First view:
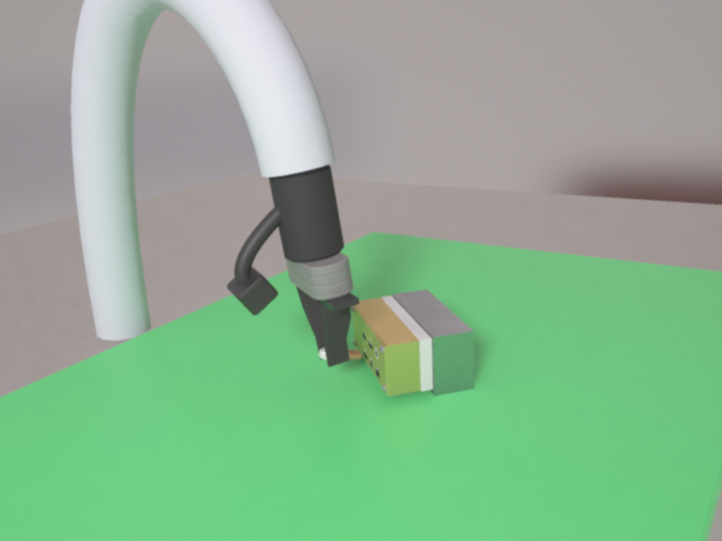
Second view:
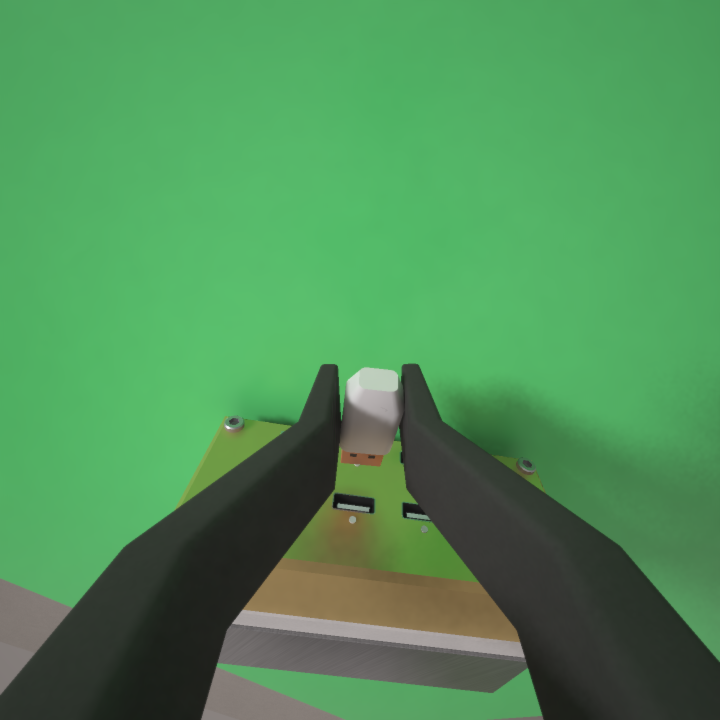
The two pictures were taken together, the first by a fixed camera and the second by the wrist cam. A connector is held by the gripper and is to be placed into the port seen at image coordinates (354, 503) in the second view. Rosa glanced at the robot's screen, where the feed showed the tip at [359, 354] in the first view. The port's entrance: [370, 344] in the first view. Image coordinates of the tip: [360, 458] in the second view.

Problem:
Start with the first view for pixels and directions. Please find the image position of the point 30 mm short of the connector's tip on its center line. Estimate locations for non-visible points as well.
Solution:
[328, 353]

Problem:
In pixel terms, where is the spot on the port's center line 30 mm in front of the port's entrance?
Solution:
[339, 349]

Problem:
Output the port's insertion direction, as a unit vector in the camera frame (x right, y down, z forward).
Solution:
[0.96, -0.13, 0.23]

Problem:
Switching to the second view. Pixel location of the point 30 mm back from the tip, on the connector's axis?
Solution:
[374, 399]

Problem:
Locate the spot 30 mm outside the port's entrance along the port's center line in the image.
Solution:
[370, 435]

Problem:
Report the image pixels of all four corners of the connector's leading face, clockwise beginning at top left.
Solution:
[341, 449], [380, 453], [380, 467], [340, 463]

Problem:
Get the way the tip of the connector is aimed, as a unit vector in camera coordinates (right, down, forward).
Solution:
[-0.12, 0.68, 0.73]

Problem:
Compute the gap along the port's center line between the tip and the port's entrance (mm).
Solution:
11 mm

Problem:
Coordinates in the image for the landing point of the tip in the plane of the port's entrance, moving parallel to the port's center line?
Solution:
[355, 480]

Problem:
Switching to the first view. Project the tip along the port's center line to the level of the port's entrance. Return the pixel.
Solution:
[370, 352]

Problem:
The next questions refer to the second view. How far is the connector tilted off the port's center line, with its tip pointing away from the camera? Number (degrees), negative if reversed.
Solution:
12.0

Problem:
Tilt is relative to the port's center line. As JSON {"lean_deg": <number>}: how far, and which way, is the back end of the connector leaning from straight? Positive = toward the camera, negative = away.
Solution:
{"lean_deg": 12.0}

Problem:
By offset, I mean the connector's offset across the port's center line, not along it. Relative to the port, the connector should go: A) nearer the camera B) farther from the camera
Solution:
A

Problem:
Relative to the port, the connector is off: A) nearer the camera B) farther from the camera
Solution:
B

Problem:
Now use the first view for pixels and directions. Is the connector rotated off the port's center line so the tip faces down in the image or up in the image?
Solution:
down

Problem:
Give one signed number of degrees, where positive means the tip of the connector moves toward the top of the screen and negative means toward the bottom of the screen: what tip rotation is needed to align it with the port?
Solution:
10.2

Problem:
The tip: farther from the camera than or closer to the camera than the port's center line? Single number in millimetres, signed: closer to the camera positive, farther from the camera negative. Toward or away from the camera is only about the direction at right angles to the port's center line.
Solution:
-3

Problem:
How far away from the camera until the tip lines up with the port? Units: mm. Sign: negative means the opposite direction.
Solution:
-3
